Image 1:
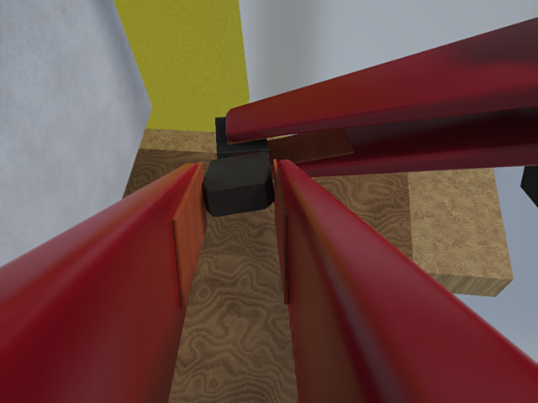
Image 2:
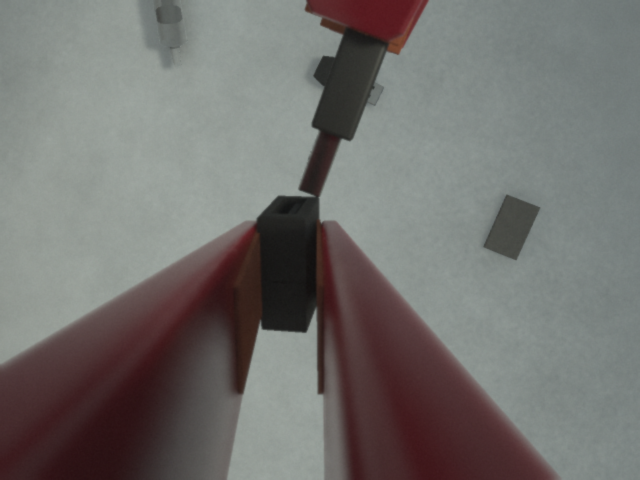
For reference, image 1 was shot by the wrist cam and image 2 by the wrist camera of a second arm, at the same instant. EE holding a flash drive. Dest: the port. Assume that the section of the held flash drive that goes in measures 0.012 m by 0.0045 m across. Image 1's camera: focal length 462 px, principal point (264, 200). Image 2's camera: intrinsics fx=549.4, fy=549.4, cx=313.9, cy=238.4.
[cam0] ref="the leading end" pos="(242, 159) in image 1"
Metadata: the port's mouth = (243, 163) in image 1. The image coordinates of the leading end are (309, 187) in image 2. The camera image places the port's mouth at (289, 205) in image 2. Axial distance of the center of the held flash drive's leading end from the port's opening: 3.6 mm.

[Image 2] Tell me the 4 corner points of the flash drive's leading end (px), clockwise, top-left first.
(300, 178), (321, 185), (319, 198), (297, 190)

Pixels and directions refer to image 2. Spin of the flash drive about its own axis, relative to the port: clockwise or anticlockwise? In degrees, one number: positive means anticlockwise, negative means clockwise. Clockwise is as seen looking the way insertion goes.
7

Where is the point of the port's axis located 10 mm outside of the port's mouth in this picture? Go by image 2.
(288, 156)

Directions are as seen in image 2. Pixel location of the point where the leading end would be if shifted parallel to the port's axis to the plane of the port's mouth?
(310, 205)

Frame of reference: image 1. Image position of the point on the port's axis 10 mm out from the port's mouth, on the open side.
(245, 181)

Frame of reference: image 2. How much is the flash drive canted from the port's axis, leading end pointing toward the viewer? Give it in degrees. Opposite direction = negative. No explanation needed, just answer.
0

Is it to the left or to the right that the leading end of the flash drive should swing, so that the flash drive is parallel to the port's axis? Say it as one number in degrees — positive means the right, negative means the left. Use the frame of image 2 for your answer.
21

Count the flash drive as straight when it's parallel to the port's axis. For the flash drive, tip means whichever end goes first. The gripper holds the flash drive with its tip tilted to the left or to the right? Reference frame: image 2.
The tip is tilted to the left.

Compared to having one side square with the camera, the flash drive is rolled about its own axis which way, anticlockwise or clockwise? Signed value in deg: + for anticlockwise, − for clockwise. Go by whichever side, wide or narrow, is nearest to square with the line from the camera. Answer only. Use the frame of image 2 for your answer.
2

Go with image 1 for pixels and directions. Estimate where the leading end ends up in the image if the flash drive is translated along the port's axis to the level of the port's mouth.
(241, 152)

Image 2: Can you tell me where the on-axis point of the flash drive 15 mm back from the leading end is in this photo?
(336, 115)

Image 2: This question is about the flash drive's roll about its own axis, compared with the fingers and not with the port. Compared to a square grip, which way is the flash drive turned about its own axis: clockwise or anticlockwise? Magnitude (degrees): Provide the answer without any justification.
anticlockwise, 7°
